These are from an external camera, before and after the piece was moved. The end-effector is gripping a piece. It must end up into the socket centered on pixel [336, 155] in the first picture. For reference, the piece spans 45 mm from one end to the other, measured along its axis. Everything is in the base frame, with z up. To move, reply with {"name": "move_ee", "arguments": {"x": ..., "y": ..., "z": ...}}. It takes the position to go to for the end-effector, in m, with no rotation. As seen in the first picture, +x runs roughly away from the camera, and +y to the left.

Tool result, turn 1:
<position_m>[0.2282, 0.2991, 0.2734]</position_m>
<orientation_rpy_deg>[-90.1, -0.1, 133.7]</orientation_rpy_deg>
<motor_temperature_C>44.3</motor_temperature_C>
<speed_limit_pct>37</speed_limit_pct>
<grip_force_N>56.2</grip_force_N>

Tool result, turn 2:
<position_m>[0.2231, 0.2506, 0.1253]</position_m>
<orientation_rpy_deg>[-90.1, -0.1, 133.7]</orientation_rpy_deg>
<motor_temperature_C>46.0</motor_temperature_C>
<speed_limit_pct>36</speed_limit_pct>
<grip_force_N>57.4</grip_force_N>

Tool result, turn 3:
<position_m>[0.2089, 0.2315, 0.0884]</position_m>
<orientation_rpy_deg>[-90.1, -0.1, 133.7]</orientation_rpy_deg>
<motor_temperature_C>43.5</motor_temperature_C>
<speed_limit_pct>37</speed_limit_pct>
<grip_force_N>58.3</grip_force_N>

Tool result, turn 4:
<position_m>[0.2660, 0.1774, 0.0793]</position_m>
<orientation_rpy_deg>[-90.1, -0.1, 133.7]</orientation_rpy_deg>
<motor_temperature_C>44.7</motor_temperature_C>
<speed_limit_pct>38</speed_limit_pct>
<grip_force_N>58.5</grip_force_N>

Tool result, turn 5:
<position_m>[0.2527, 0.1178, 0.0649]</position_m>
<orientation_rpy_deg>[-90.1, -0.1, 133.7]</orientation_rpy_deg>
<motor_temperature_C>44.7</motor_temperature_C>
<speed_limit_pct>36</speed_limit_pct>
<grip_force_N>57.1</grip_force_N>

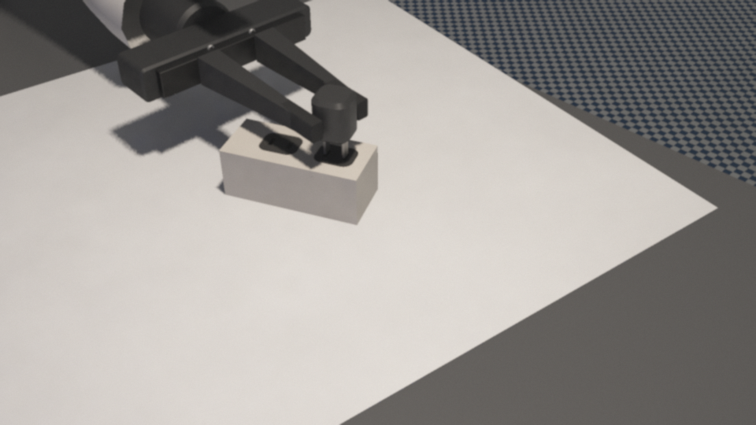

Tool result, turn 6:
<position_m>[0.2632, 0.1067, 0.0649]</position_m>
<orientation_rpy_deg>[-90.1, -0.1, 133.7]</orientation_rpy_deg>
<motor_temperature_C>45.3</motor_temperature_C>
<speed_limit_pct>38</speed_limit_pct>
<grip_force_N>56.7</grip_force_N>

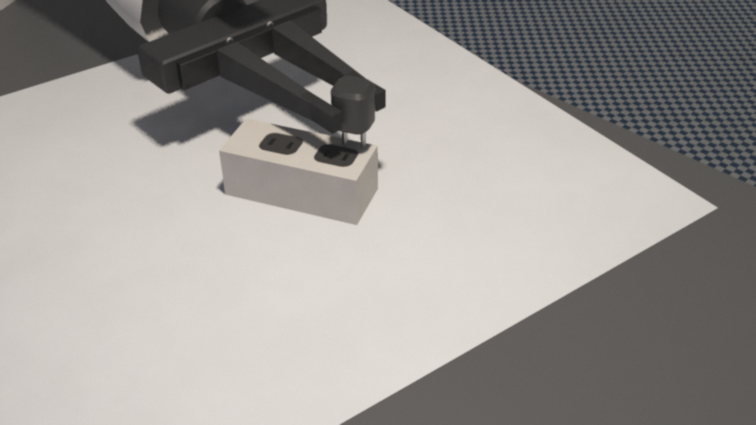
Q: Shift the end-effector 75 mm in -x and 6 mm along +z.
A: {"name": "move_ee", "arguments": {"x": 0.1882, "y": 0.1067, "z": 0.0709}}
